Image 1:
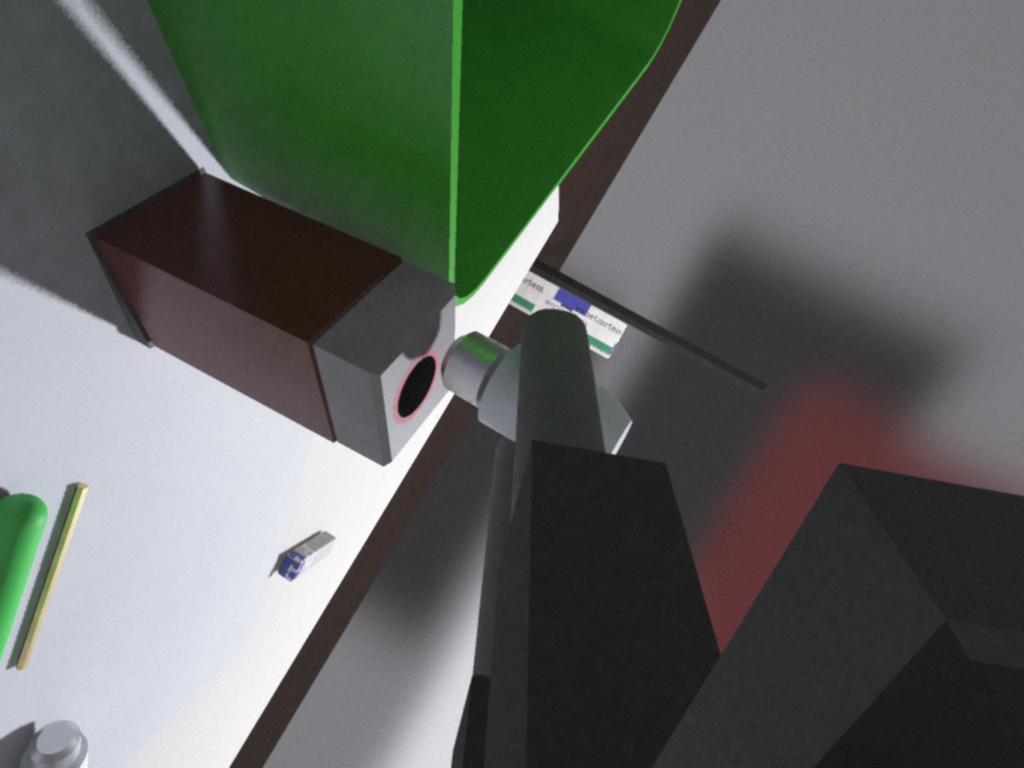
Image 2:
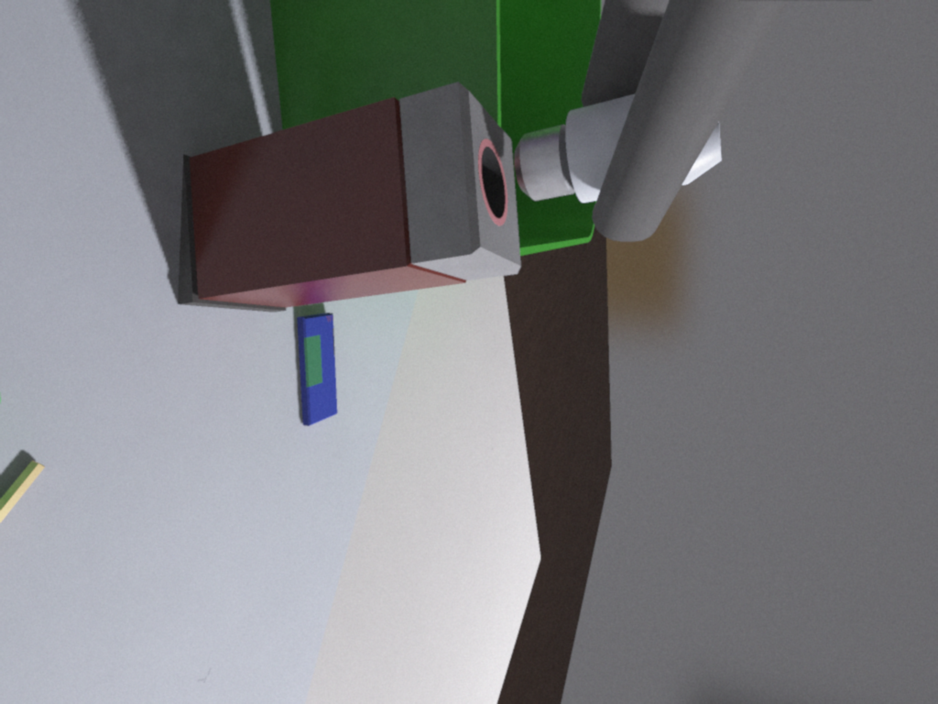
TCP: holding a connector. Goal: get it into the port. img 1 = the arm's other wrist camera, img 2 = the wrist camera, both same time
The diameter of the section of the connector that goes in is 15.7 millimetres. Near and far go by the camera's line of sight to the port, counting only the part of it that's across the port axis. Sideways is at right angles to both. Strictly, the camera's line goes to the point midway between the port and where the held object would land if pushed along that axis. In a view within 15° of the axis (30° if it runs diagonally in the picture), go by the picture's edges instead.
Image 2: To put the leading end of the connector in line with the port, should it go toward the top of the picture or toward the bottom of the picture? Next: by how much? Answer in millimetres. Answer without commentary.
1.7 mm down
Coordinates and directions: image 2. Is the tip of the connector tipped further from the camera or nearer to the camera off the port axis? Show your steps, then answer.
If it were straight, the connector would be seen about 76° from end-on
It's seen about 71° from end-on
Its tail end leans 76 - 71 = 5° nearer to the camera, so its tip points further from the camera
So: Further
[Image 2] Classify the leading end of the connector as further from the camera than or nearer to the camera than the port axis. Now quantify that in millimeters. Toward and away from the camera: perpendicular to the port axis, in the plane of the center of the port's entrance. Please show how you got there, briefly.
Image 2: tip at [522, 169], port at [493, 183]
Image 1: tip at [454, 355], port at [417, 386]
Let g be the gap along the axis, d the offset away from image 2's camera, and s the offset downward in image 2
s ≈ -1.7 mm
In image 2 it looks 7.5 mm out along the axis: 0.95 g + 0.3 d = 7.5
In image 1 it looks -10.6 mm across the axis (down is positive): -0.97 d + 0.23 s = -10.6
Solving: g = 4.6 mm, d = 10.5 mm
So: 10.5 mm further
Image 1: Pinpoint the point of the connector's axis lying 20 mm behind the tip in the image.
[524, 395]
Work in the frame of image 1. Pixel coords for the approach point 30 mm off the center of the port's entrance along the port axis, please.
[528, 441]
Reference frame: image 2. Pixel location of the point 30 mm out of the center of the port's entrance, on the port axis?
[626, 155]
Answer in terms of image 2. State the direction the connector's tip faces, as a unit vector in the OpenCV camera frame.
[-0.89, 0.05, 0.44]
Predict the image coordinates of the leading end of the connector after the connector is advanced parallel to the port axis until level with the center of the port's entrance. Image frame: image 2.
[504, 173]
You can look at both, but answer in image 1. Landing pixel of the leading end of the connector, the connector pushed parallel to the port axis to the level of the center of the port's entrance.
[438, 348]
